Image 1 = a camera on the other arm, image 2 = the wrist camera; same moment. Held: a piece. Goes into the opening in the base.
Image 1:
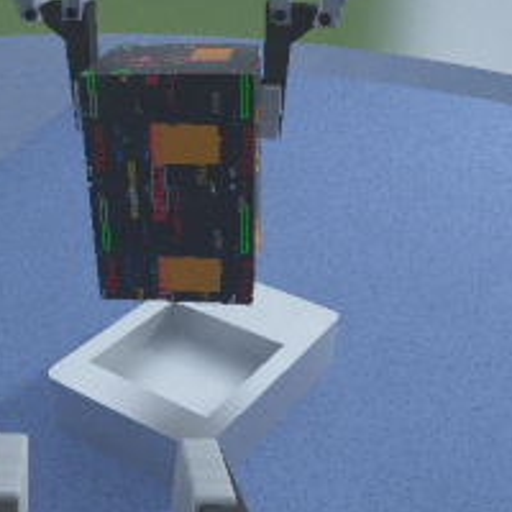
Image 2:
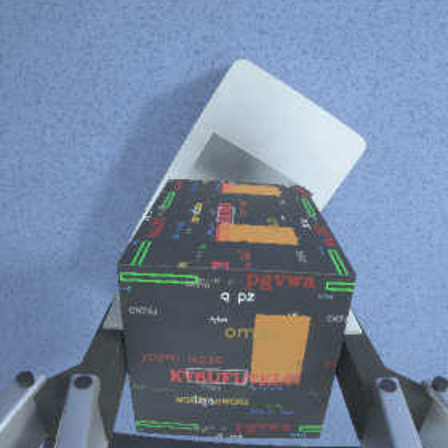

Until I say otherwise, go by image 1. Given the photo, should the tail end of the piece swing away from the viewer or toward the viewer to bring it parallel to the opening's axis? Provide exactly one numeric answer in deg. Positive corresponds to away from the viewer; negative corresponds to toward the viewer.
-1

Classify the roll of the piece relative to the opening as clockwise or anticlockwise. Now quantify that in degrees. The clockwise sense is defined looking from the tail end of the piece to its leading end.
28° anticlockwise

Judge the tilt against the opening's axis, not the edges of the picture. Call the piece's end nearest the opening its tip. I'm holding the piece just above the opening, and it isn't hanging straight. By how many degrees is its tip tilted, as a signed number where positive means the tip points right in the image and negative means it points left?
2°

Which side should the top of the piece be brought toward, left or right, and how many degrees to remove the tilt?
Right, 2°

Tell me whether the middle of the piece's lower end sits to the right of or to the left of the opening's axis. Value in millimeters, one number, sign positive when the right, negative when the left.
-2

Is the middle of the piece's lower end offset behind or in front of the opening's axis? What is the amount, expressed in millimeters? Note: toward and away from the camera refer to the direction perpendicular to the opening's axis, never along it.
1 mm in front

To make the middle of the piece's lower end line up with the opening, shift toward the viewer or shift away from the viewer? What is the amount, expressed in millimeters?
1 mm away
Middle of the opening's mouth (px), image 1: (188, 352)
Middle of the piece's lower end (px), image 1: (185, 266)
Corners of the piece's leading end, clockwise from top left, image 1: (129, 235), (259, 239), (252, 305), (100, 299)
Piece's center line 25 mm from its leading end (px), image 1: (183, 211)
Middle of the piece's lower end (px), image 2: (233, 244)
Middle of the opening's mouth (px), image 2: (233, 211)
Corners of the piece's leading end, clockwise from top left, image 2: (169, 178), (304, 186), (289, 302), (169, 297)
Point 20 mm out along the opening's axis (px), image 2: (234, 224)
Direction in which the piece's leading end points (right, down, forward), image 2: [-0.04, -0.47, 0.88]
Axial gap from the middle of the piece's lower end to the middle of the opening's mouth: 44 mm
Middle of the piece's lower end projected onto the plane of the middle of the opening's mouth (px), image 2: (230, 212)
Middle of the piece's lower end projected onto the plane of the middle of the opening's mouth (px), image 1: (184, 353)

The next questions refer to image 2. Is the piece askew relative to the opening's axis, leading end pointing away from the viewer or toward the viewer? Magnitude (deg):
1° away

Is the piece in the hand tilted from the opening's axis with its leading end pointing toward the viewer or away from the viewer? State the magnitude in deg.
1° away

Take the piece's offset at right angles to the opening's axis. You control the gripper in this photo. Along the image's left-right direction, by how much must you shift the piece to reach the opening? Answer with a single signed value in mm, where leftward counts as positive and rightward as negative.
-2 mm

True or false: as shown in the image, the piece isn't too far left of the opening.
False
